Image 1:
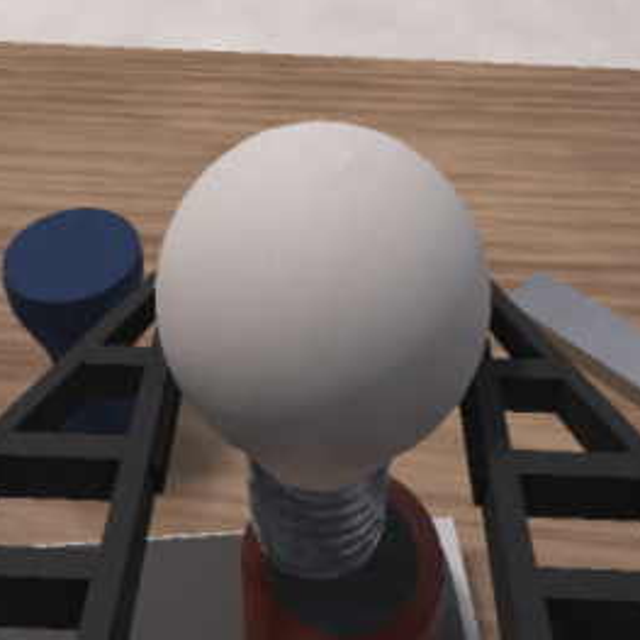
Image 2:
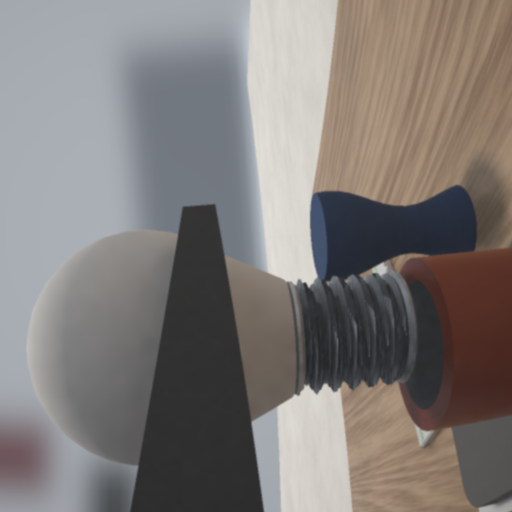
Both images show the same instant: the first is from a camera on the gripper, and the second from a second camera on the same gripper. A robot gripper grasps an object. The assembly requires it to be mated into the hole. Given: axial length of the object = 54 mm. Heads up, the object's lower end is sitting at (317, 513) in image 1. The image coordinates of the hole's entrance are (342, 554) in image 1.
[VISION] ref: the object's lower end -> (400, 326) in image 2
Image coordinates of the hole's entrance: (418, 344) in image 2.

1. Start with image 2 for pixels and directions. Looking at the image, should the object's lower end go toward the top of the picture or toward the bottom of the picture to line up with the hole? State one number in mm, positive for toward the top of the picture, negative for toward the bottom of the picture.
-2.9

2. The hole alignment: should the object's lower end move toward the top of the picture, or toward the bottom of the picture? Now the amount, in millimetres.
2.9 mm down

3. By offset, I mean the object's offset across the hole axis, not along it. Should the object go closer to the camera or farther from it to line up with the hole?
Closer

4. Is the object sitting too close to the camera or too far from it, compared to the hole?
Too far
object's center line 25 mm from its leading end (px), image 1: (320, 372)
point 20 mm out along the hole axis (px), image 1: (347, 444)
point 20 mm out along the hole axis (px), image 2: (278, 360)
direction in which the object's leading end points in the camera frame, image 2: [0.99, -0.08, -0.12]
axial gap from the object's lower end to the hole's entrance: 1.0 mm
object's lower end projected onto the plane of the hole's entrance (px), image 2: (406, 326)
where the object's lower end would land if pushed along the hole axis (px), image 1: (317, 518)

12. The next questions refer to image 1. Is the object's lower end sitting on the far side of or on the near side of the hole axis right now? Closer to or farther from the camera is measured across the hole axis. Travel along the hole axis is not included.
far side

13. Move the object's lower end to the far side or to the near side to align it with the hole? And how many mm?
4.2 mm to the near side

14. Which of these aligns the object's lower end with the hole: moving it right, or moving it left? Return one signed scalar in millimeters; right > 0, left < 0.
3.2

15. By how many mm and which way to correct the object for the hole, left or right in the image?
3.2 mm right
